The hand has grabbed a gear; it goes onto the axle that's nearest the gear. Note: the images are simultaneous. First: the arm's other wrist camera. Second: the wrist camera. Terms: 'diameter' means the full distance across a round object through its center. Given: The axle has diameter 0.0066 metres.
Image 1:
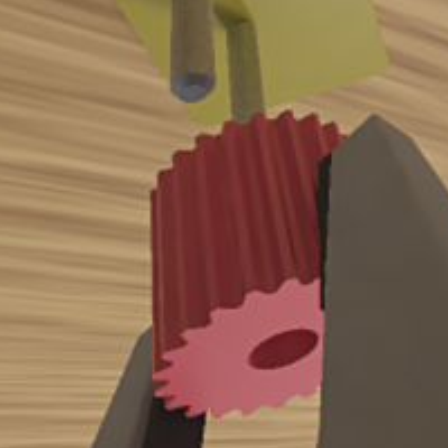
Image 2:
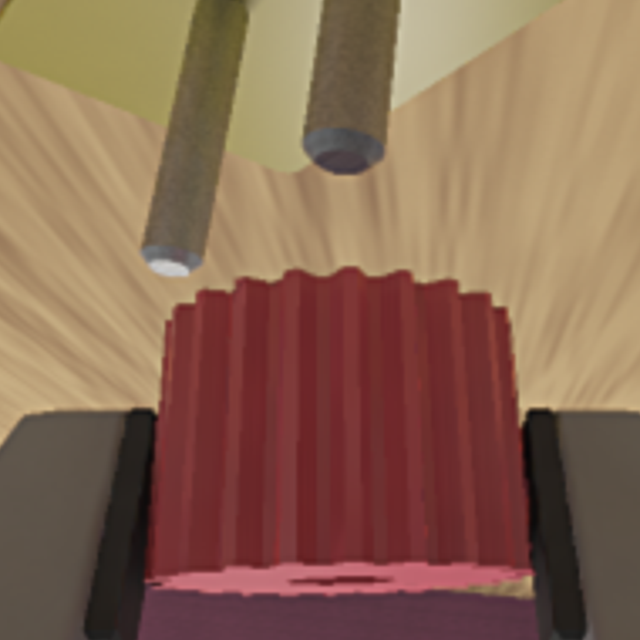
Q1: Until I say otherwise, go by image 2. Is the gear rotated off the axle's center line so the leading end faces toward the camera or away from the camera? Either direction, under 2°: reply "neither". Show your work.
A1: If it were straight, the gear would be seen about 72° from end-on
It's seen about 72° from end-on
Its back end leans 72 - 72 = 0°
Final answer: neither

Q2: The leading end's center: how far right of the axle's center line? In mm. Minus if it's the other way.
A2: 1.4

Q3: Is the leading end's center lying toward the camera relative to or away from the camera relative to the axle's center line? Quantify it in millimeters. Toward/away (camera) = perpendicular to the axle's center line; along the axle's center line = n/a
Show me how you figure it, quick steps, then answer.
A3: Image 2: leading end at (339, 331), axle at (341, 163)
Image 1: leading end at (255, 180), axle at (193, 94)
Let g be the gap along the axis, d the offset away from image 2's camera, and s the offset to the right in image 2
s ≈ 1.4 mm
In image 2 it looks 13.5 mm out along the axis: 0.88 g + 0.47 d - 0.01 s = 13.5
In image 1 it looks 8.1 mm across the axis (right is positive): 0.76 d + 0.65 s = 8.1
Solving: g = 10.3 mm, d = 9.5 mm
Final answer: Away, 9.5 mm

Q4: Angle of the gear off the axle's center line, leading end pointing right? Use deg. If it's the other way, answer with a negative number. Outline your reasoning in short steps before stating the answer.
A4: Leading end at (339, 331)
10 mm back along its center line: (340, 456)
If it were straight, that would be at (325, 456)
The difference has a component of 15.4 px right
At about 13.07 px/mm, that's 15.4 / 13.07 = 1.2 mm
Its back end leans asin(1.2 / 10) = 7° that way, so its leading end points left
Final answer: -7
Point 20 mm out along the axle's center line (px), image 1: (195, 255)
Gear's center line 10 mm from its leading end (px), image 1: (269, 261)
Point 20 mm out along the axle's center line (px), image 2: (309, 423)
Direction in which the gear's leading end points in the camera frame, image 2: [-0.02, -0.90, 0.44]
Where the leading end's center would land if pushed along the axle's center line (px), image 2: (352, 216)
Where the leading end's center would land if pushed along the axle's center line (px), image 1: (248, 108)
